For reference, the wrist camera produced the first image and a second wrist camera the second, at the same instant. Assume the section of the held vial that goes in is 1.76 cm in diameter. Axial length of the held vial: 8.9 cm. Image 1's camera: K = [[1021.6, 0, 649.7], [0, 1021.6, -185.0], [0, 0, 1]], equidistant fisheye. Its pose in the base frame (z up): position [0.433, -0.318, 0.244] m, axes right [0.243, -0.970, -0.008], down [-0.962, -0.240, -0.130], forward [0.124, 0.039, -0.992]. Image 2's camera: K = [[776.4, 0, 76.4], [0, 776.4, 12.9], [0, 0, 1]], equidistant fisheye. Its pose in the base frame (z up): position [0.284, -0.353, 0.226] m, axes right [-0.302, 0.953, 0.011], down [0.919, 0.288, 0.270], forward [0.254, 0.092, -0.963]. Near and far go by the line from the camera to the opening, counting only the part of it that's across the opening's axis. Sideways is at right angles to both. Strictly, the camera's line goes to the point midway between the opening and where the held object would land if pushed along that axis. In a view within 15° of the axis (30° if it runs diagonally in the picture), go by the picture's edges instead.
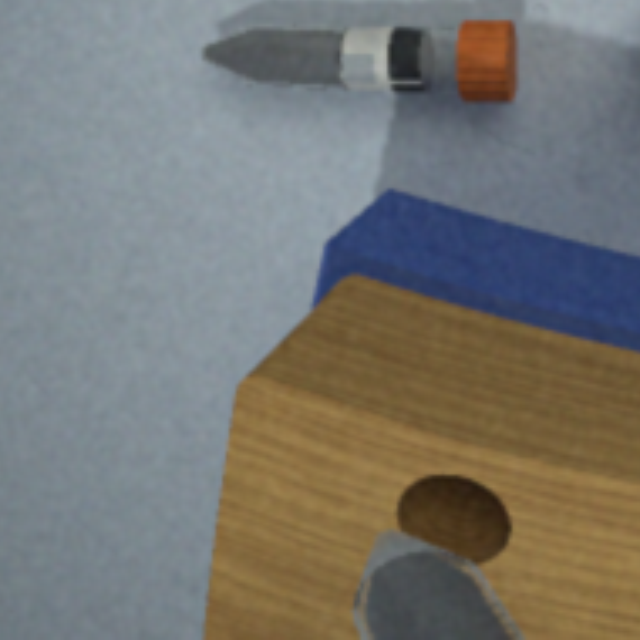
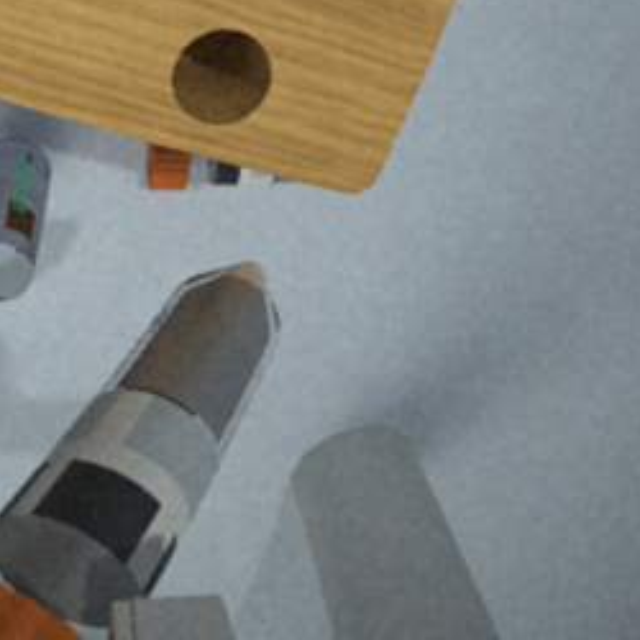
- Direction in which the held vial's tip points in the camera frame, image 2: [0.46, -0.19, 0.87]
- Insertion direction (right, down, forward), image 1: [0.01, 0.13, 0.99]
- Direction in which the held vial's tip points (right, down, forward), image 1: [-0.46, 0.10, 0.88]
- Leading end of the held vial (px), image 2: (252, 272)
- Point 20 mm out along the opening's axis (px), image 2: (243, 117)
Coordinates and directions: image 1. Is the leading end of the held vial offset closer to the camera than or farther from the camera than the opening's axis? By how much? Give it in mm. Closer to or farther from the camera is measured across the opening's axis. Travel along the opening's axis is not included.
Closer, 18.3 mm
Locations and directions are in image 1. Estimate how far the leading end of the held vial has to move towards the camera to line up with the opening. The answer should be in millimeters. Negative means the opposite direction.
-18.3
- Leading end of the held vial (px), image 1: (389, 542)
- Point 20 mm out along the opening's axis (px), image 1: (430, 582)
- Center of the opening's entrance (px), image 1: (453, 521)
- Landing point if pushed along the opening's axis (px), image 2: (213, 167)
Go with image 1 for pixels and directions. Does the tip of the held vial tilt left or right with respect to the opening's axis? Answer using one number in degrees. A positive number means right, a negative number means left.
-26
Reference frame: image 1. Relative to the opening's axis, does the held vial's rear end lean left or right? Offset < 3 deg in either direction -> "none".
Right
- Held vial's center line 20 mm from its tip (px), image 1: (432, 624)
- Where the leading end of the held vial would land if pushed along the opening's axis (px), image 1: (443, 426)
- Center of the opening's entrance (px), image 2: (222, 78)
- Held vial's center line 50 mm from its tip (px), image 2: (128, 476)
